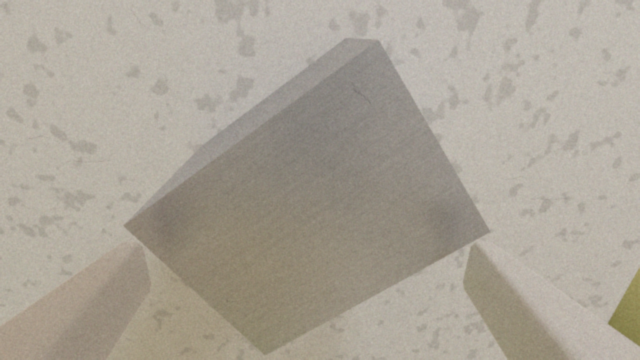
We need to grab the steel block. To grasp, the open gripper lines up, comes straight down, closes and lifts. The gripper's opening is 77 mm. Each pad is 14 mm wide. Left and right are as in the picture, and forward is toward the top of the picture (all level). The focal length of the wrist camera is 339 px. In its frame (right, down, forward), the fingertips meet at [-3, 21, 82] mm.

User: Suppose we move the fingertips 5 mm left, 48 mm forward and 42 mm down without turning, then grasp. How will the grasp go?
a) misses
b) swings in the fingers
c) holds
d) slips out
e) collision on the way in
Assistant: d

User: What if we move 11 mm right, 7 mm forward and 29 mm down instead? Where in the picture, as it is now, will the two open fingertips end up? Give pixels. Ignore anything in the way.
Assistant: [219, 188] and [464, 188]
